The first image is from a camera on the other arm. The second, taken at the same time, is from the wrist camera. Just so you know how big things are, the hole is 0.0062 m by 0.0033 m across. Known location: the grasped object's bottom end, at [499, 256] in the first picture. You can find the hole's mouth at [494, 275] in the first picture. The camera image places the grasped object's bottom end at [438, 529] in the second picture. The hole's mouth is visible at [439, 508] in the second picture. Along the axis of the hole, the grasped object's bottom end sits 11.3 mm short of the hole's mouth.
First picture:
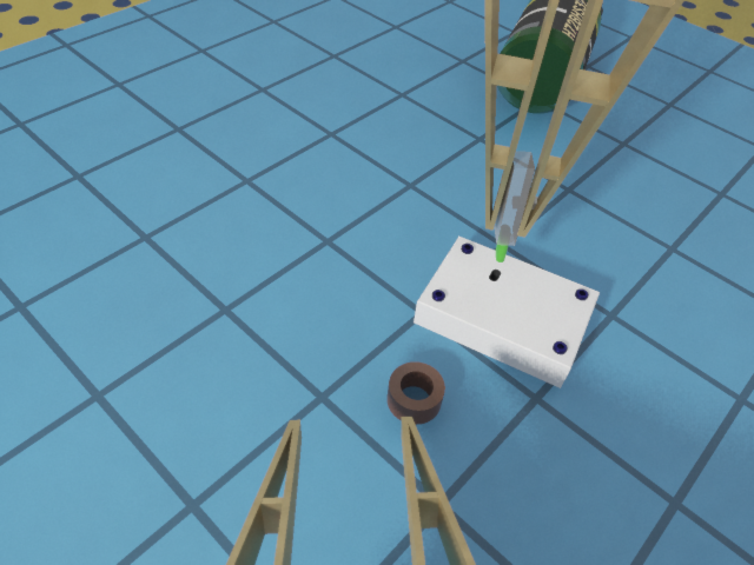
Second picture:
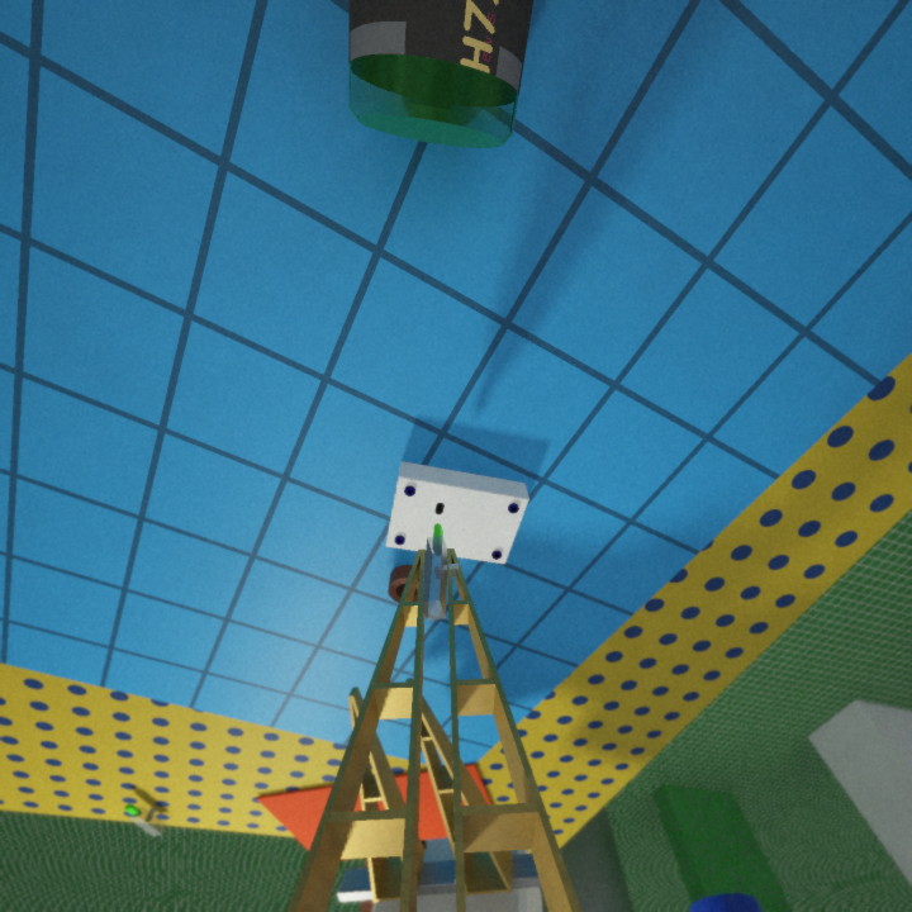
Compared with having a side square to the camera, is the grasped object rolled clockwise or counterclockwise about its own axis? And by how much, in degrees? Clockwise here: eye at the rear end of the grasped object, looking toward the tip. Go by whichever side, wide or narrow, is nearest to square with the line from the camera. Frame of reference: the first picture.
15 degrees counterclockwise
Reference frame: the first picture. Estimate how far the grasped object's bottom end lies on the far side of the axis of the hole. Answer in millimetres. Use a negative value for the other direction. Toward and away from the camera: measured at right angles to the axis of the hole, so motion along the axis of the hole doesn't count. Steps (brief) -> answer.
The first picture: tip at [499, 256], hole at [494, 275]
The second picture: tip at [438, 529], hole at [439, 508]
Let g be the gap along the axis, d the offset away from the first picture's camera, and s the offset to the right in the first picture
s ≈ -0.3 mm
In the first picture it looks 6.6 mm out along the axis: 0.69 g + 0.72 d = 6.6
In the second picture it looks 8.0 mm out along the axis: 0.6 g - 0.8 d + 0.04 s = 8.0
Solving: g = 11.2 mm, d = -1.6 mm
So: -1.6
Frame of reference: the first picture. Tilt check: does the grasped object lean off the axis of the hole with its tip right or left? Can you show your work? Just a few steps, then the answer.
Tip at [499, 256]
30 mm back along its center line: [516, 188]
If it were straight, that would be at [519, 190]
The difference has a component of 3.8 px left
At about 3.27 px/mm, that's 3.8 / 3.27 = 1.2 mm
Its rear end leans asin(1.2 / 30) = 2° that way, so its tip points right
So: Right
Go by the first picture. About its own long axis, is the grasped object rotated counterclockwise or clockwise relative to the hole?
Counterclockwise
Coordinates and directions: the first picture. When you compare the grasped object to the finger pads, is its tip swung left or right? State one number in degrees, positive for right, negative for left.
+2
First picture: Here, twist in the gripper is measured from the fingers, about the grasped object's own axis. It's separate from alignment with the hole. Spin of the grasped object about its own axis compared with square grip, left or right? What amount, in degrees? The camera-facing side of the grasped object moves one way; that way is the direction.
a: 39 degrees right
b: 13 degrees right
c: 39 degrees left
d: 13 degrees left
b
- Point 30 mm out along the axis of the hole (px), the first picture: [513, 214]
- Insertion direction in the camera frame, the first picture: [-0.06, 0.65, 0.75]
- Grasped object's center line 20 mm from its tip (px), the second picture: [436, 564]
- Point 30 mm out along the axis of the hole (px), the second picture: [439, 559]
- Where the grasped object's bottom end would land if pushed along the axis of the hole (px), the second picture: [438, 511]
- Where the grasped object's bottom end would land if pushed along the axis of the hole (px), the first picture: [493, 278]
